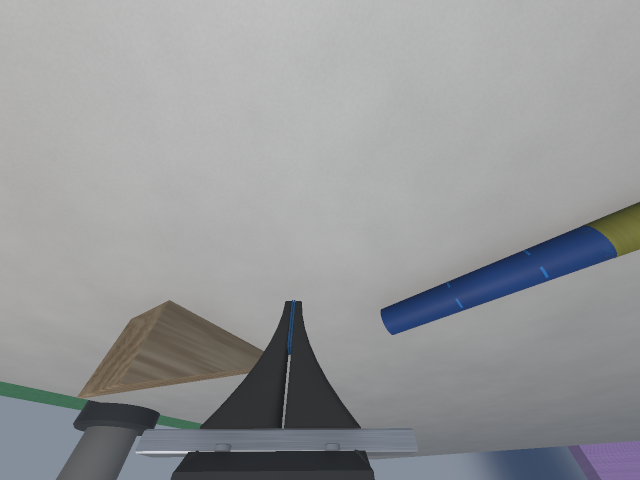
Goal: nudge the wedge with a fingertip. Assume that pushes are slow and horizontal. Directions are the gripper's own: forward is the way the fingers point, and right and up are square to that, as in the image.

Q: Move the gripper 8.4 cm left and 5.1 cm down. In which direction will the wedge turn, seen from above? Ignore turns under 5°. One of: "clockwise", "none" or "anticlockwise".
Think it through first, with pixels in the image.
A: The push goes from (294, 305) to (173, 345).
In the image, it goes mostly left.
The center of mass is at (190, 356). Projected to the push's height, it's at (193, 349).
The push's line passes above the center of mass.
Pushing left, above the center of mass, turns it counterclockwise.
Answer: anticlockwise

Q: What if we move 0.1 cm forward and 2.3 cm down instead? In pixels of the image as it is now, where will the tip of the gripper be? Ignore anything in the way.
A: (295, 325)
